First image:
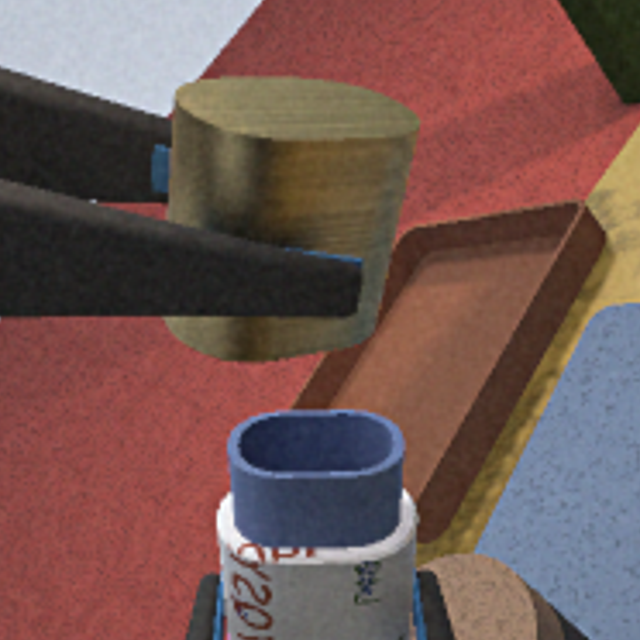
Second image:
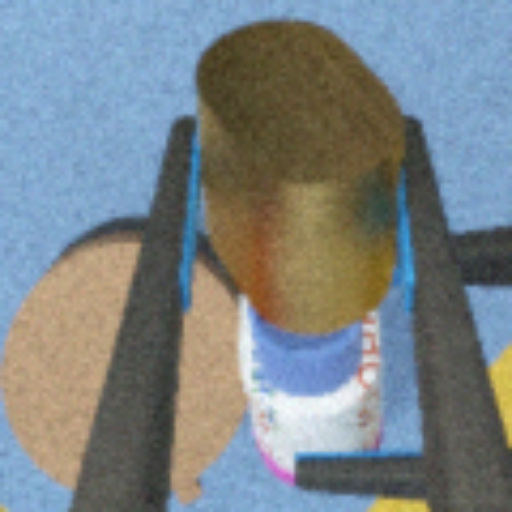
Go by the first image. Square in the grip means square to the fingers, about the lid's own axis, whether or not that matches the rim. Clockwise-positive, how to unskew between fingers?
+30°
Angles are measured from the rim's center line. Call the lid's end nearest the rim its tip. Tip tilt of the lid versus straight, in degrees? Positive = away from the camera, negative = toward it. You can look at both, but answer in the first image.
+4°
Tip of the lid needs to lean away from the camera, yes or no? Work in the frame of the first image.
No
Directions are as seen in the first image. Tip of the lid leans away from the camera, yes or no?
Yes
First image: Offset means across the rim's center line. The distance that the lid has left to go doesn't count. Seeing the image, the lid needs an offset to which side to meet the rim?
The right
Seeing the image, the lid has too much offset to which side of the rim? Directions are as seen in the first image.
The left
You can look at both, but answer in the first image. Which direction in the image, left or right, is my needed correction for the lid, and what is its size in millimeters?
Right, 5.5 mm
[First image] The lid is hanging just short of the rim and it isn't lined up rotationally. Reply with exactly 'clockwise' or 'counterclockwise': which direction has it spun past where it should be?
counterclockwise
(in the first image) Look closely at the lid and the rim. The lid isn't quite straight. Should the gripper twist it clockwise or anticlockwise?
clockwise
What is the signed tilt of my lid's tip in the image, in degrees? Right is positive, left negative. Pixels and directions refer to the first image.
-10°
